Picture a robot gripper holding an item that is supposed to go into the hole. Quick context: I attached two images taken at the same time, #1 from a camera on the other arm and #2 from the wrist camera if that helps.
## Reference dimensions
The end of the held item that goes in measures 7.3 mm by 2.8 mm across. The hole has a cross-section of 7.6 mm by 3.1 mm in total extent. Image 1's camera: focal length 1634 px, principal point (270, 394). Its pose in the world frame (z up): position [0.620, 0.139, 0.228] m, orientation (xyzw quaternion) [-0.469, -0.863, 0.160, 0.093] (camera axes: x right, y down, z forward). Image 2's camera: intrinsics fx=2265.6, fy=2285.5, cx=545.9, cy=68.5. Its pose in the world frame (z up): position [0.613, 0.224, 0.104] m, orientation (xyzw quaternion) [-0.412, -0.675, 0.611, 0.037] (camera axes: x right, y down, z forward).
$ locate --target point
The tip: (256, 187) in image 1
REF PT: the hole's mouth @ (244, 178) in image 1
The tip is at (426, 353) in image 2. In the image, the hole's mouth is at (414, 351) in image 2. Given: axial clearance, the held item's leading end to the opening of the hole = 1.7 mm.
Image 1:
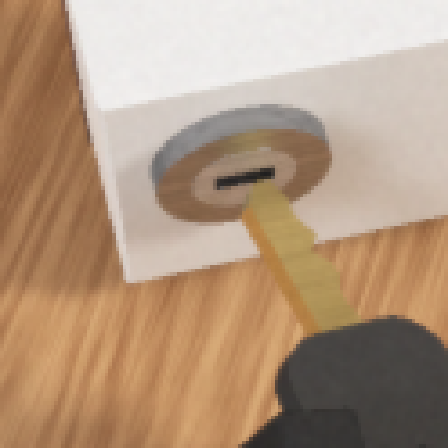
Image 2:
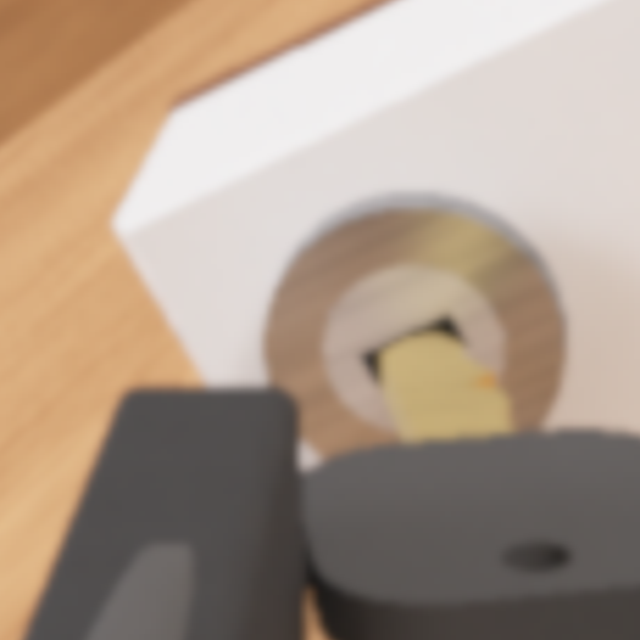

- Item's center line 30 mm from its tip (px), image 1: (372, 388)
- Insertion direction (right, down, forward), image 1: [-0.24, -0.91, 0.35]
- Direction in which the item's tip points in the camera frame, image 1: [-0.46, -0.83, 0.31]
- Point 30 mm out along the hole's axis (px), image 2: (379, 553)
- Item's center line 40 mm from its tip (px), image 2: (532, 579)
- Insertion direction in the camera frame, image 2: [0.01, -0.29, 0.96]
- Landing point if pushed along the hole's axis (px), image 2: (427, 343)
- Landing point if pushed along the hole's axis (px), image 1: (253, 176)

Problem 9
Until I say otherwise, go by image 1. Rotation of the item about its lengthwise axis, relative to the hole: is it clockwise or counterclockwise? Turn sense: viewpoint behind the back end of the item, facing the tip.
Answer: Clockwise

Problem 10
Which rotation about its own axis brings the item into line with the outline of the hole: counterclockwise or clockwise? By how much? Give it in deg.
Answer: Counterclockwise, 26.7°

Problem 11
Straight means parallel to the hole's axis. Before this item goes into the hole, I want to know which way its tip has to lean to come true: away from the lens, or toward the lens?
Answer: Away from the lens

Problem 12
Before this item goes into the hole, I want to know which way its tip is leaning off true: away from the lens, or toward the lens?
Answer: Toward the lens

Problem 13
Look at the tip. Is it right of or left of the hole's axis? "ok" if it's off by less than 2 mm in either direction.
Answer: ok

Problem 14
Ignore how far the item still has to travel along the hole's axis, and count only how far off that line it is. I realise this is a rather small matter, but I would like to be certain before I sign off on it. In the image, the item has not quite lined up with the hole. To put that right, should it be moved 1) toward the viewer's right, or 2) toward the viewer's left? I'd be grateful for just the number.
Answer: 2

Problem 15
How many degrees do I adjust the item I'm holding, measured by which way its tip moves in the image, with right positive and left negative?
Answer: 13.1°

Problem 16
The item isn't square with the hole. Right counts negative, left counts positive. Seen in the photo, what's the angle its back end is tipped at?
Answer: -13.1°

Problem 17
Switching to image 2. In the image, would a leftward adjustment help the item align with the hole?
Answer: Yes
